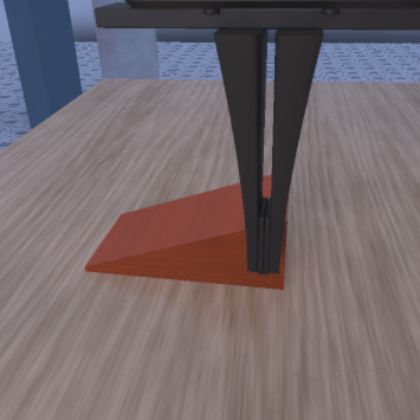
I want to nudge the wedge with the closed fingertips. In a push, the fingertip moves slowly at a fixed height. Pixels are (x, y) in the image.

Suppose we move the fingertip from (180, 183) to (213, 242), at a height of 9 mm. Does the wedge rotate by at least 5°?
Yes.
